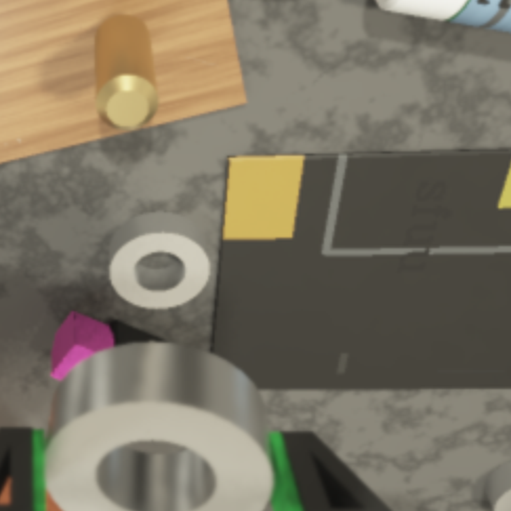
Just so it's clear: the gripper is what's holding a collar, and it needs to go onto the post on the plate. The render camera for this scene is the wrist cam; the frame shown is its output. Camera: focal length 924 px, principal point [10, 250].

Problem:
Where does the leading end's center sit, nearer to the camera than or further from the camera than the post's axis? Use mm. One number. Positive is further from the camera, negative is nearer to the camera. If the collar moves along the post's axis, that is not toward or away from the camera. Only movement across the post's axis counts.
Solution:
-5.7

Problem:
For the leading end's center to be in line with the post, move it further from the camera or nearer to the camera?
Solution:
Further

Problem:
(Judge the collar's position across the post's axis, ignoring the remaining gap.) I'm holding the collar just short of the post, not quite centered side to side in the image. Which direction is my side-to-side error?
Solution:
Rightward.

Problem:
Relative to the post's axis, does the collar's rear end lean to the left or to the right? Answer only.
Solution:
Left

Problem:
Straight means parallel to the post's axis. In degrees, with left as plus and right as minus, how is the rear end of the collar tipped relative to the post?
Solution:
+4.9°
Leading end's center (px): [157, 417]
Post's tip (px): [127, 108]
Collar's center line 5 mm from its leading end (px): [156, 452]
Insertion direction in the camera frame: [0.06, -0.62, 0.78]
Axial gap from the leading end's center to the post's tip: 78.8 mm
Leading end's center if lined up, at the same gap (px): [153, 450]
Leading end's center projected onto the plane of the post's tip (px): [129, 80]
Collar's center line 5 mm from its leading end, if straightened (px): [160, 452]
